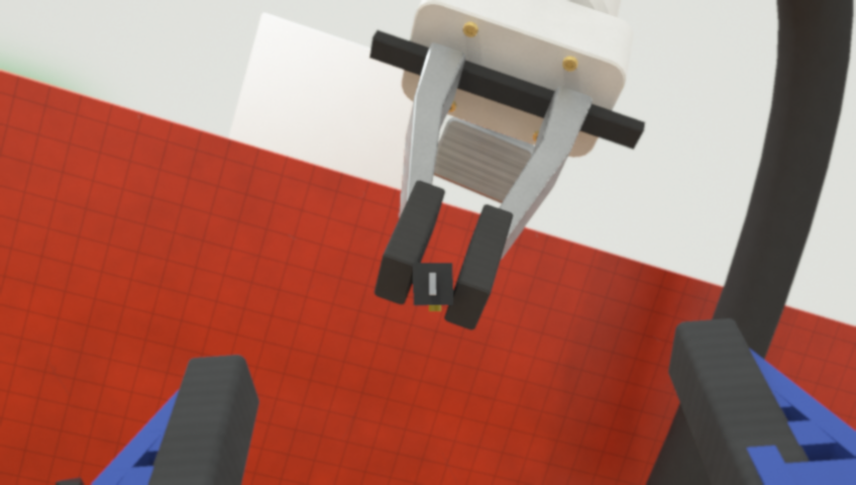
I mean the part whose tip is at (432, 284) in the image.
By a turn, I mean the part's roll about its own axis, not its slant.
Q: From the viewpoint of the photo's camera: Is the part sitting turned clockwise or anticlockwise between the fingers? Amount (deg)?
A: 20° anticlockwise
